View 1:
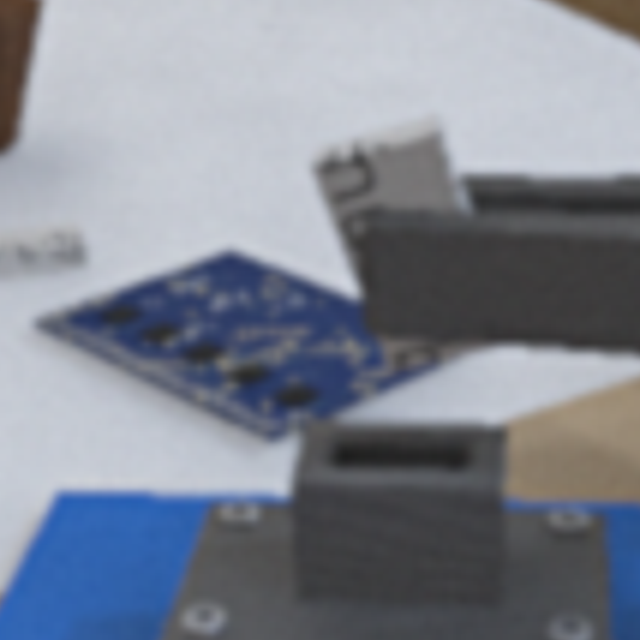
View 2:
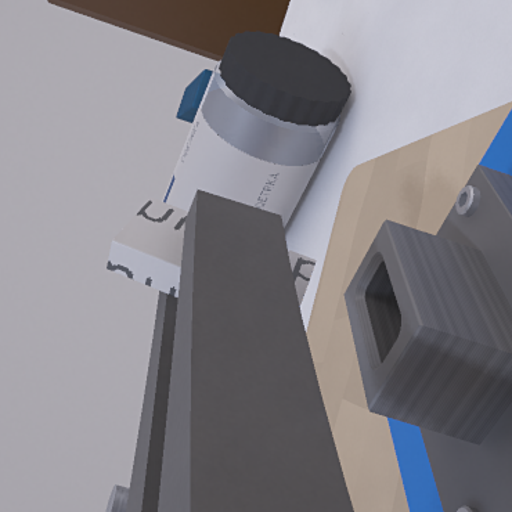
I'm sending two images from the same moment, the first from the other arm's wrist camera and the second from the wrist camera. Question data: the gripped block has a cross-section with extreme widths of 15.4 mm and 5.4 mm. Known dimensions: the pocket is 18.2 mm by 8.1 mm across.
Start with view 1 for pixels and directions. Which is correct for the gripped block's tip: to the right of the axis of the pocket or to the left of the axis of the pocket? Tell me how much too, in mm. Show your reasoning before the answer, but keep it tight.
Tip at [448, 348], pocket at [401, 450]
Gap along the axis ≈ 13.8 mm
Pushed straight in, it lands at [449, 445]
Its miss has a component of 47.5 px to the right
Scale that way ≈ 7.63 px/mm
Offset = 47.5 / 7.63 = 6.2 mm
So: right, 6.2 mm

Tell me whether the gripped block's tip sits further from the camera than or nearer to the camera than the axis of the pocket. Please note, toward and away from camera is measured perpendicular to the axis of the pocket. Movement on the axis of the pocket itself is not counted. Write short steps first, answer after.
View 1: tip at [448, 348], pocket at [401, 450]
View 2: tip at [302, 299], pocket at [376, 307]
Let g be the gap along the axis, d the offset away from view 1's camera, and s the offset to the right in view 1
s ≈ 6.2 mm
In view 1 it looks 12.6 mm out along the axis: 0.88 g + 0.47 d - 0.01 s = 12.6
In view 2 it looks 2.1 mm across the axis (down is positive): -0.87 d + 0.49 s = 2.1
Solving: g = 13.8 mm, d = 1.1 mm
So: further

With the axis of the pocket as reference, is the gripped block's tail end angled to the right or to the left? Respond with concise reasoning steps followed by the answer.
Tip at [448, 348]
20 mm back along its center line: [398, 206]
If it were straight, that would be at [448, 192]
The difference has a component of 49.8 px to the left
At about 8.42 px/mm, that's 49.8 / 8.42 = 5.9 mm
Its tail end leans asin(5.9 / 20) = 17° that way, so its tip points to the right
So: left

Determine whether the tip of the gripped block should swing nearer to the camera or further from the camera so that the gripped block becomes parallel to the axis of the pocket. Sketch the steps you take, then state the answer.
If it were straight, the gripped block would be seen about 66° from end-on
It's seen about 61° from end-on
Its tail end leans 66 - 61 = 5° nearer to the camera, so its tip points further from the camera
So: nearer
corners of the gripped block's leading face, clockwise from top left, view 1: [392, 352], [507, 322], [507, 344], [389, 374]
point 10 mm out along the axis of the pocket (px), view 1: [399, 380]
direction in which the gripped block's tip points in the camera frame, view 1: [0.32, 0.71, 0.63]
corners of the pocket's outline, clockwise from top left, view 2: [377, 254], [399, 326], [375, 366], [357, 291]
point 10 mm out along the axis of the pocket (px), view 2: [318, 288]
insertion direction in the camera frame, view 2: [0.94, 0.32, 0.09]
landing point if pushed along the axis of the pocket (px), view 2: [387, 326]
